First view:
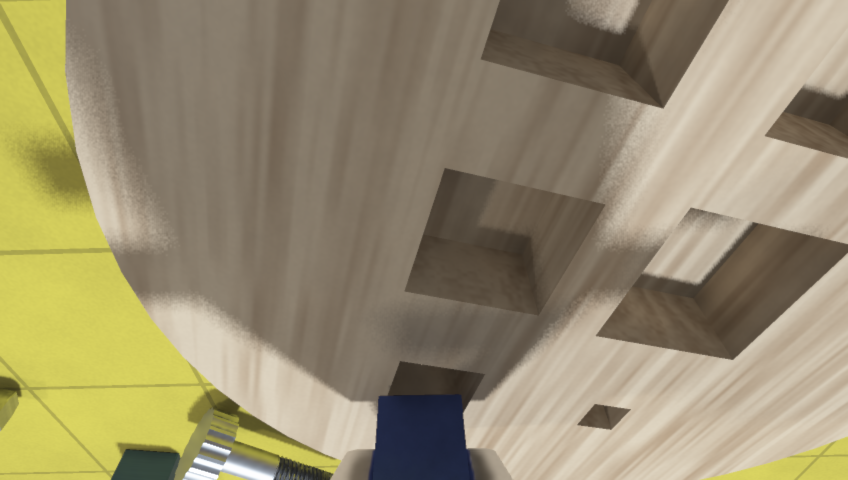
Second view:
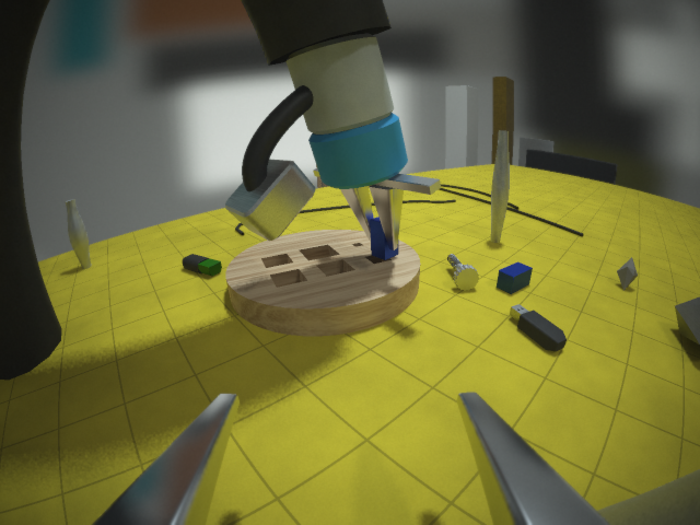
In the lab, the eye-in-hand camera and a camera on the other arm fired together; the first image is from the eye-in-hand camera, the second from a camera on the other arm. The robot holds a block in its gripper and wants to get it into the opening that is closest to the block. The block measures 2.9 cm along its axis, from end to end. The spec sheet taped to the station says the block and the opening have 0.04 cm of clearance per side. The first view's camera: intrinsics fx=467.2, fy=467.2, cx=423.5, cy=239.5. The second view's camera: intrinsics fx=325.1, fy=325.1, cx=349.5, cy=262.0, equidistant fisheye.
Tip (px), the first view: [420, 417]
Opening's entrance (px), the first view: [431, 392]
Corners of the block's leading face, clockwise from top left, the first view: [381, 395], [458, 394], [455, 436], [385, 438]
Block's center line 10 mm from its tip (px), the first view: [420, 468]
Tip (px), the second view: [384, 255]
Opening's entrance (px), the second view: [378, 258]
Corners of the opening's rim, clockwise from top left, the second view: [364, 256], [381, 253], [392, 259], [374, 263]
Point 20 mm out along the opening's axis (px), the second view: [378, 233]
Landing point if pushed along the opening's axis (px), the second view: [384, 257]
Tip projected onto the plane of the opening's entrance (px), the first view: [420, 408]
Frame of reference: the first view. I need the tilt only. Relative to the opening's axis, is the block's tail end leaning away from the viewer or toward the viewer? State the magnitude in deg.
1.9 degrees toward
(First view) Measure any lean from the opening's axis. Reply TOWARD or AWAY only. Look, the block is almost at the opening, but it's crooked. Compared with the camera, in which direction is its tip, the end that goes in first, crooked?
AWAY
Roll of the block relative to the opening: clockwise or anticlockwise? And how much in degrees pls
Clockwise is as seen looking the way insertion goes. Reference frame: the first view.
14.6 degrees anticlockwise
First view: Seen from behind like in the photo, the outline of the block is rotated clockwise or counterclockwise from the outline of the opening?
counterclockwise
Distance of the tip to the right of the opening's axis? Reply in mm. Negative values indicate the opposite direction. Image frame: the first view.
-2
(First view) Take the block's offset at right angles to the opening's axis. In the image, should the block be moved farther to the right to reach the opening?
Yes
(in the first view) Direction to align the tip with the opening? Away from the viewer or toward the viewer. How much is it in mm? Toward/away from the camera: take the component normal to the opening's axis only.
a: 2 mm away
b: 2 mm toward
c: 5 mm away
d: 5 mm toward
d
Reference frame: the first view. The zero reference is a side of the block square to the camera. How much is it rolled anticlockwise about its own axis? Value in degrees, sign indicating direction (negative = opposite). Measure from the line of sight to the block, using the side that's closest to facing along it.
-0.2
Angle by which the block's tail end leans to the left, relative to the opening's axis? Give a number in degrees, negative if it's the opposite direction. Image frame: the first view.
-0.6
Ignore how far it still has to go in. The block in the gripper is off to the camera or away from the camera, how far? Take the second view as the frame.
Away from the camera, 2 mm.
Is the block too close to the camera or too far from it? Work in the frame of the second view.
Too far
